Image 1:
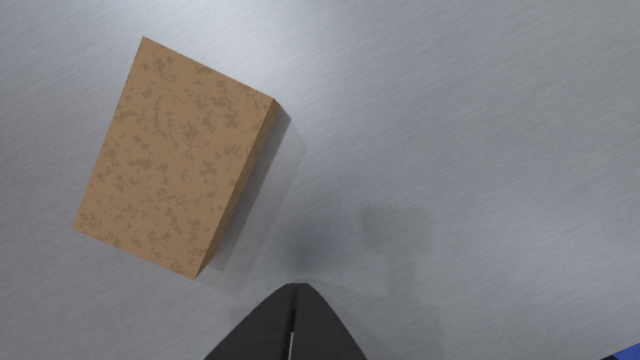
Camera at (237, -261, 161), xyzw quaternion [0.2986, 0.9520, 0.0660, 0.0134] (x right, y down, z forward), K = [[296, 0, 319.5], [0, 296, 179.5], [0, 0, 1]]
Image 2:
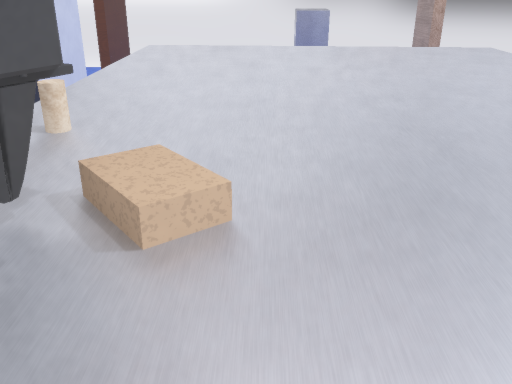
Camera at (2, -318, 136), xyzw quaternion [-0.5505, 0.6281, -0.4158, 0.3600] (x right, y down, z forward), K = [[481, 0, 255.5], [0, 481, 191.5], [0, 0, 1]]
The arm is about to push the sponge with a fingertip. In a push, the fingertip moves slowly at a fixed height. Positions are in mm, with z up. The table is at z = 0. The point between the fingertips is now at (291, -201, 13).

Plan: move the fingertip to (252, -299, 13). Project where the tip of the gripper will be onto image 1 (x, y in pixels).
(246, 92)

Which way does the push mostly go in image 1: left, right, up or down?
up

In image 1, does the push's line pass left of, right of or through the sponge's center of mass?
Right of it

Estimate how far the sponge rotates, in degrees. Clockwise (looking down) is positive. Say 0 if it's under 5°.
-22
